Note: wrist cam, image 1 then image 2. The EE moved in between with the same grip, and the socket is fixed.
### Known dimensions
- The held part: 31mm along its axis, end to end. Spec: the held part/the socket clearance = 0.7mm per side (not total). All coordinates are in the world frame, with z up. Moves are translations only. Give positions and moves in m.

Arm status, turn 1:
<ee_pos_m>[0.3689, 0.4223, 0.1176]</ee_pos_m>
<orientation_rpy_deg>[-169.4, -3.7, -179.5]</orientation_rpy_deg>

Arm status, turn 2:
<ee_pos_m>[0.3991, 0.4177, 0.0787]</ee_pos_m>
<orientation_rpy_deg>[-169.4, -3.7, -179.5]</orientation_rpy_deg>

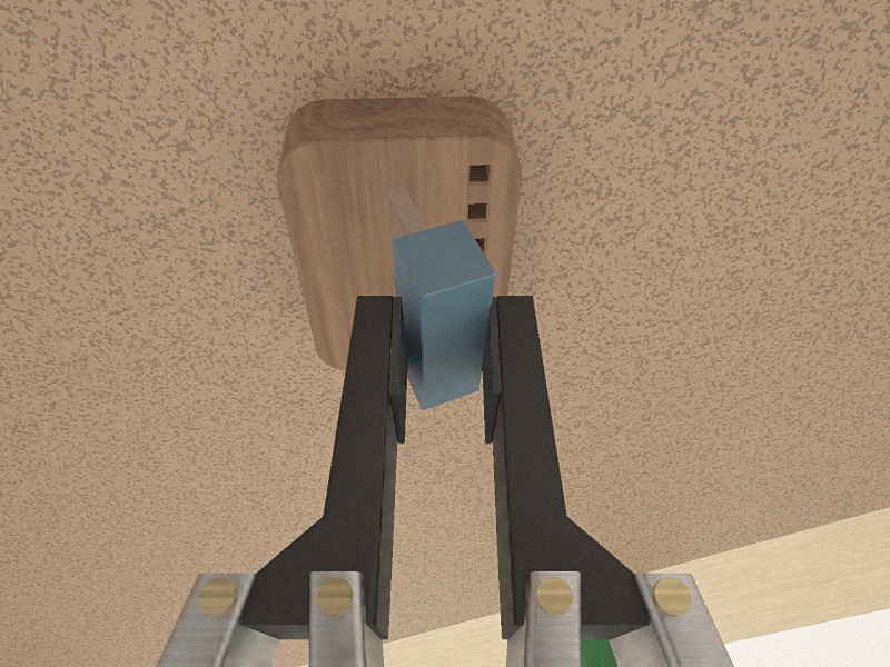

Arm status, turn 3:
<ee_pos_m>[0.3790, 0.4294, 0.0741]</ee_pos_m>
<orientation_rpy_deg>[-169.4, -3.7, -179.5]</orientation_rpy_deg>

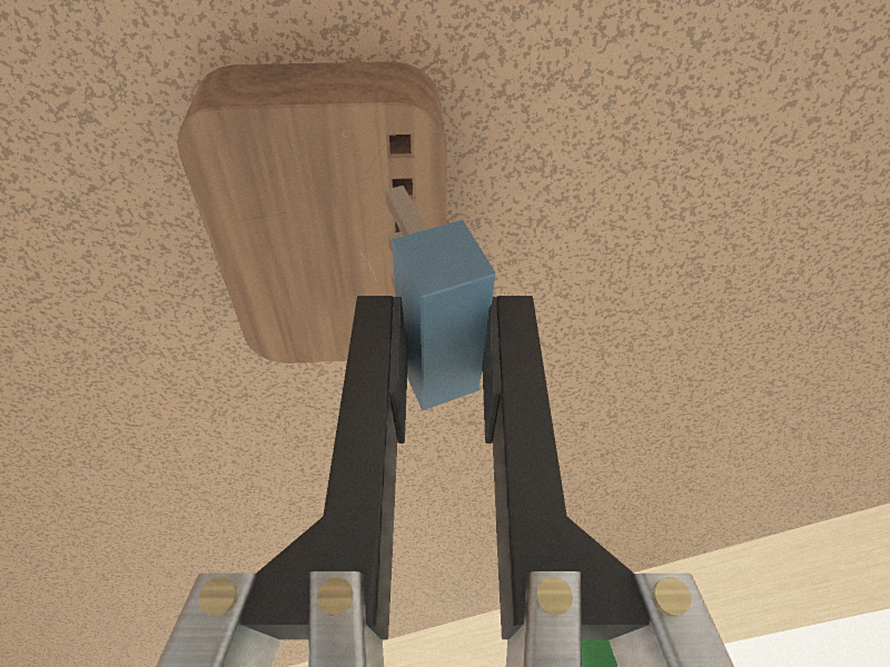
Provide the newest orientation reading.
[-169.4, -3.7, -179.5]
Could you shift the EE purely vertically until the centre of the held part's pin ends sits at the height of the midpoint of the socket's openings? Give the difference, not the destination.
[0.0000, 0.0000, -0.0295]
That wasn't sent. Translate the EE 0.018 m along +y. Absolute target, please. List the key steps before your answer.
Now at [0.3790, 0.4294, 0.0741]
Move by [0.0000, 0.0180, 0.0000]
x: 0.3790 + 0.0000 = 0.3790
y: 0.4294 + 0.0180 = 0.4474
z: 0.0741 + 0.0000 = 0.0741
Final answer: [0.3790, 0.4474, 0.0741]
